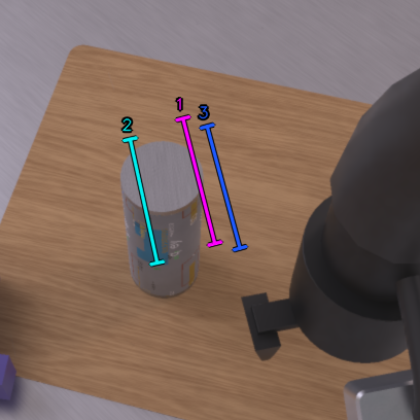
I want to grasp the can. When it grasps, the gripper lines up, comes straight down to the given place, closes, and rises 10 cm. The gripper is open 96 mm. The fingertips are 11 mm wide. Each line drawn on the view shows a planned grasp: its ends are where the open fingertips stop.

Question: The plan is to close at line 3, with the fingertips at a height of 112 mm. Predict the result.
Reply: The fingers miss it, and close on air.
